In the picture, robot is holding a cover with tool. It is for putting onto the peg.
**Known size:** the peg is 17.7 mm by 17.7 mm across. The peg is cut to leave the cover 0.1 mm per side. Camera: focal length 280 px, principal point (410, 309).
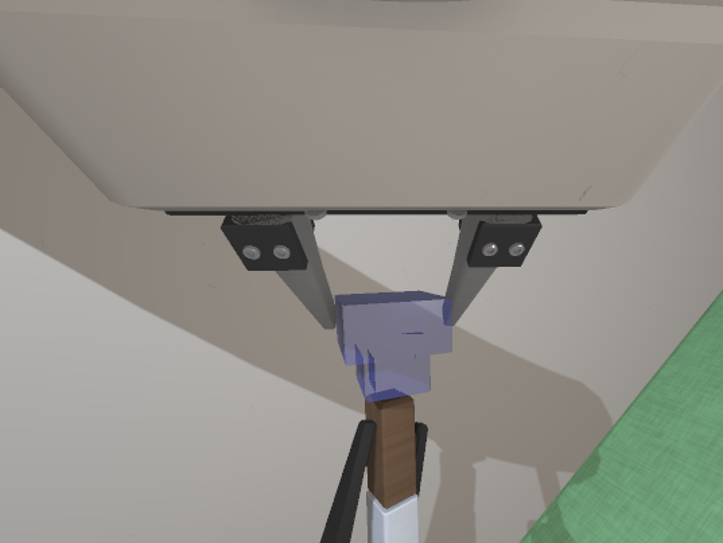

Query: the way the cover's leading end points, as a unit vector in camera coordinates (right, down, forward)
[0.02, 0.99, 0.17]

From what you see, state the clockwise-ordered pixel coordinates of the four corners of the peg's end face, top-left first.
(367, 394), (394, 387), (410, 395), (383, 403)

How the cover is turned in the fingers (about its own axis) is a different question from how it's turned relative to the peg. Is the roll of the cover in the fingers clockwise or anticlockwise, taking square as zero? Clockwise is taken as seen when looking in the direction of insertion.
anticlockwise

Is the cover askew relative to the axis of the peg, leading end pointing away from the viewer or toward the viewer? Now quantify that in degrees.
away, 6 degrees

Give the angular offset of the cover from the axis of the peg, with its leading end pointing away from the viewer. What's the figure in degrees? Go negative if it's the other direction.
6

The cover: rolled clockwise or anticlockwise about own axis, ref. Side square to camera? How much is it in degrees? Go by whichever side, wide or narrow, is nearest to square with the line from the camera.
anticlockwise, 15 degrees

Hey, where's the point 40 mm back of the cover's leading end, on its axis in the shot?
(388, 297)

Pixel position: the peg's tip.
(389, 395)

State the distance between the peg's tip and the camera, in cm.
13.8 cm

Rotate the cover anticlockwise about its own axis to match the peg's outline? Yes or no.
yes

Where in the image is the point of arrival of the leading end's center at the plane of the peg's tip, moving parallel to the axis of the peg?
(391, 397)

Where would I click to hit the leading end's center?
(391, 383)
